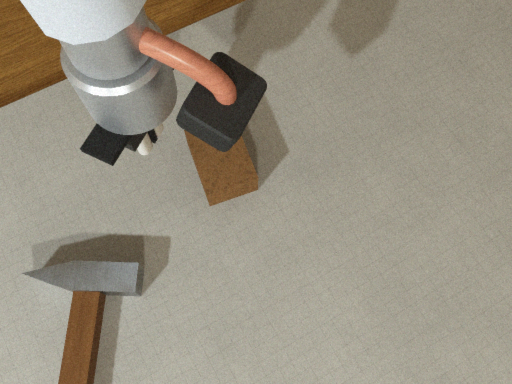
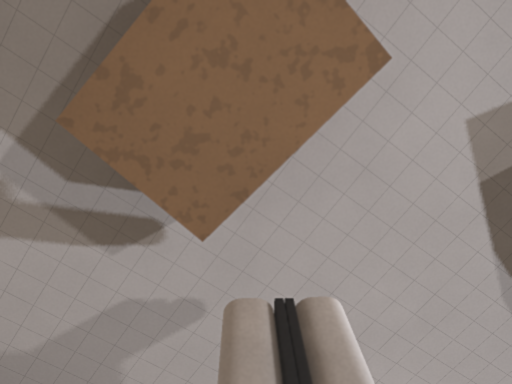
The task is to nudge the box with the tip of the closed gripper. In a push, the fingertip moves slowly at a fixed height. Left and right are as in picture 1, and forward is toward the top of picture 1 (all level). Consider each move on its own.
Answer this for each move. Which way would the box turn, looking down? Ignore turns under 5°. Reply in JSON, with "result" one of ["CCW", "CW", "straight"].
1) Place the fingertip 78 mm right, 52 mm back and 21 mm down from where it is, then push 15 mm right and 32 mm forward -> {"result": "CCW"}
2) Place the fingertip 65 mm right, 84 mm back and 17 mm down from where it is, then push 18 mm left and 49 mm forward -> {"result": "CW"}
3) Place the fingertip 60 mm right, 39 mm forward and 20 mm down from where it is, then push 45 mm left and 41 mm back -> {"result": "CCW"}
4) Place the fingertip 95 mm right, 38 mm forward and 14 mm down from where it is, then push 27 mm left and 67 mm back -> {"result": "CW"}
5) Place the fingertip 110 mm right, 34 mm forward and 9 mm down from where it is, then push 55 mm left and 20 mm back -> {"result": "CCW"}
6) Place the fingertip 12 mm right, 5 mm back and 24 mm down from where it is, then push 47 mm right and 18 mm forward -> {"result": "CW"}
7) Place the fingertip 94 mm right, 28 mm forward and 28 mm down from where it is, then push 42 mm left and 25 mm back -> {"result": "CCW"}
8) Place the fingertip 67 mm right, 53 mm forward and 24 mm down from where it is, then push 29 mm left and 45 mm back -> {"result": "CCW"}
